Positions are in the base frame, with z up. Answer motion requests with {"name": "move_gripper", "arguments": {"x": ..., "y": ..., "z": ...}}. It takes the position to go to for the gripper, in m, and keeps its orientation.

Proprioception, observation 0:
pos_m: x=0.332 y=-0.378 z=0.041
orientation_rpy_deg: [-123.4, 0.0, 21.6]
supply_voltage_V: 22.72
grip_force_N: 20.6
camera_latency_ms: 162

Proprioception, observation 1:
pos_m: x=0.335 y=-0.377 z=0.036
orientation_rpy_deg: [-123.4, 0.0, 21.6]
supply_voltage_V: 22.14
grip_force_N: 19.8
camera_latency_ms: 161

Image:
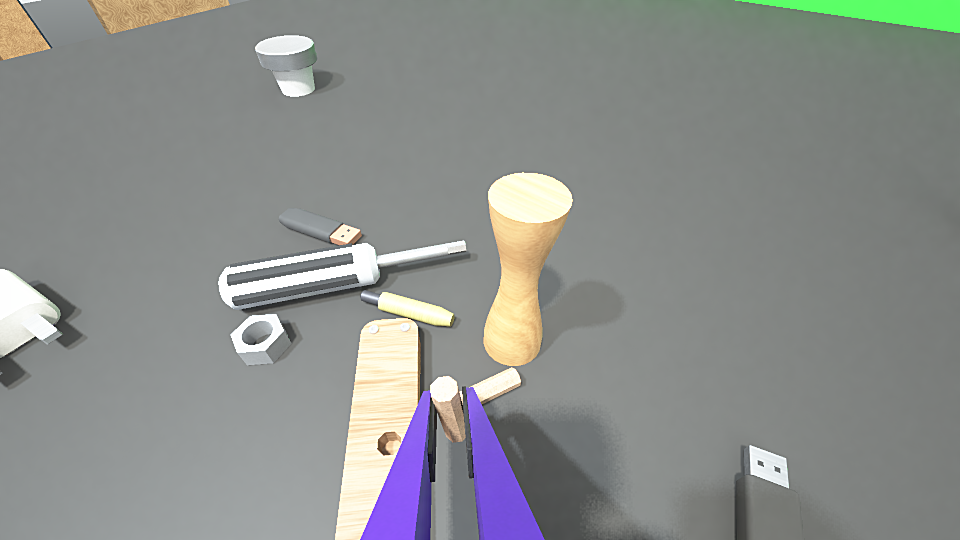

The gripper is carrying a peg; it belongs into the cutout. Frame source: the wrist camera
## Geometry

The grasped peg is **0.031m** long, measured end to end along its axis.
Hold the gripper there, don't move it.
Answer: {"name": "move_gripper", "arguments": {"x": 0.335, "y": -0.377, "z": 0.036}}

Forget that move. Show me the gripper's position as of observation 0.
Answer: x=0.332 y=-0.378 z=0.041
